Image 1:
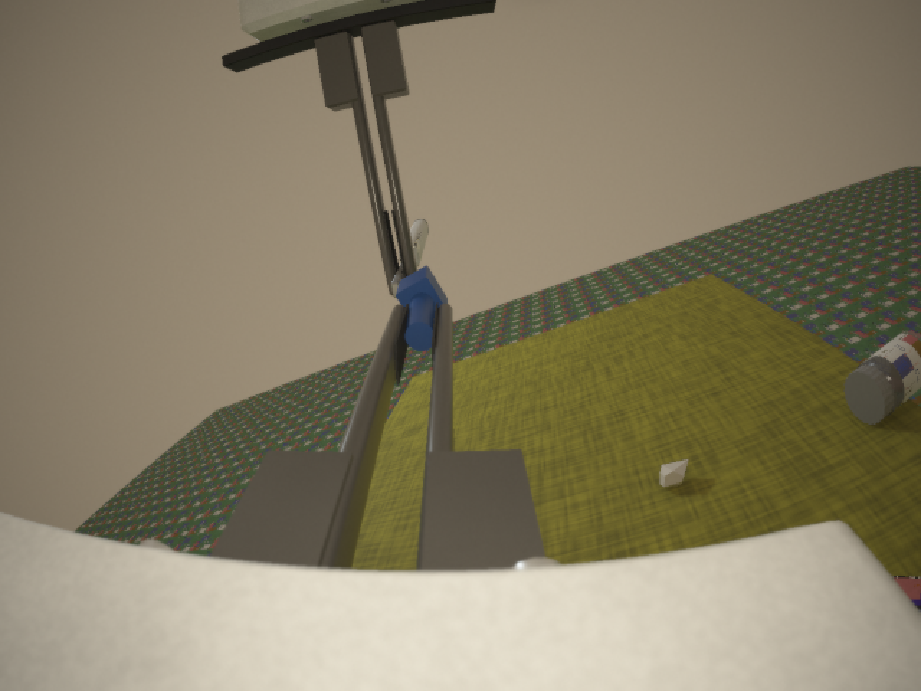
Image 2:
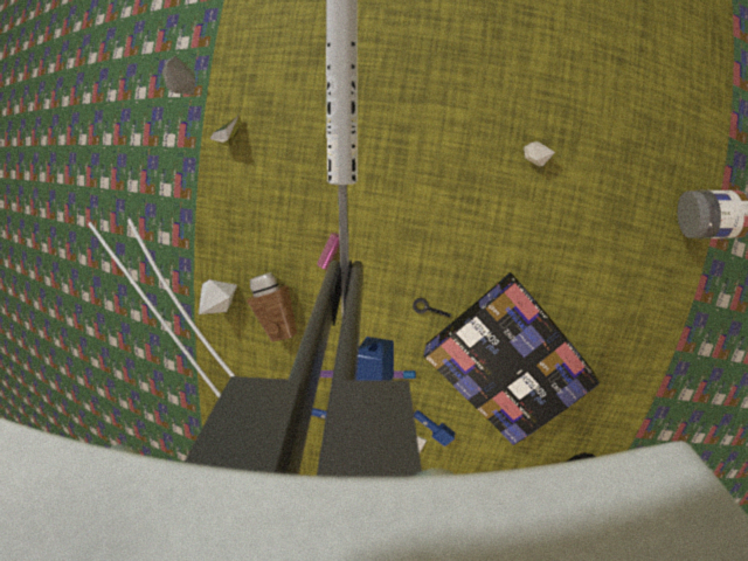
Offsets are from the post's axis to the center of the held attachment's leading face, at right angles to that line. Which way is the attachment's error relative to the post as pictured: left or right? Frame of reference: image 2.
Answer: Right

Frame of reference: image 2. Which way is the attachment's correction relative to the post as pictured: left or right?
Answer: Left

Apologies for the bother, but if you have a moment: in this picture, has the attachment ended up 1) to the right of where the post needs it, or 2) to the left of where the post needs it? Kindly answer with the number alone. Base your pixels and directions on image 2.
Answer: 1
